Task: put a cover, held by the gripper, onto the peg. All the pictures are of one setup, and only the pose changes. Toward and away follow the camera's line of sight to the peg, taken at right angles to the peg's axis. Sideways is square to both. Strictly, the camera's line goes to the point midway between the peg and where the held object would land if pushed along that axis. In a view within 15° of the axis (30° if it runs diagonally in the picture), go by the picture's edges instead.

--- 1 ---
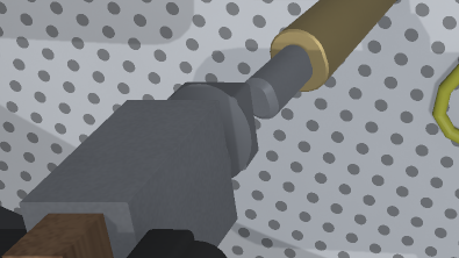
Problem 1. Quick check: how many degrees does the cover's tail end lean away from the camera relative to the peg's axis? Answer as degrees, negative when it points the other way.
-6
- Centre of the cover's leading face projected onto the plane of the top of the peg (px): x=246, y=95

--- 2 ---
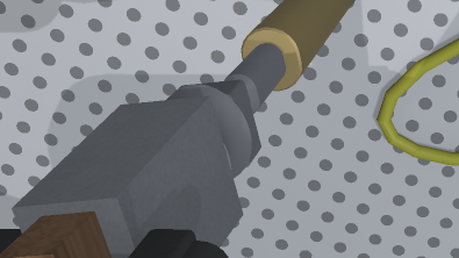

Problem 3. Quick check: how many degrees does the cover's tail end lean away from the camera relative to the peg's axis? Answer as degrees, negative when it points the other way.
0
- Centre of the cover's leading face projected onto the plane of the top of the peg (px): x=238, y=98

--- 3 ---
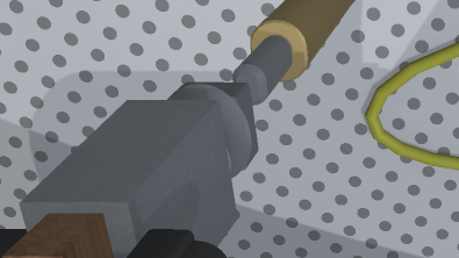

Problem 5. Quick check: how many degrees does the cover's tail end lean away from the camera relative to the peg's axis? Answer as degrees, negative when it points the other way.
0
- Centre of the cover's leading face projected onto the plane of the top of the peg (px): x=248, y=87
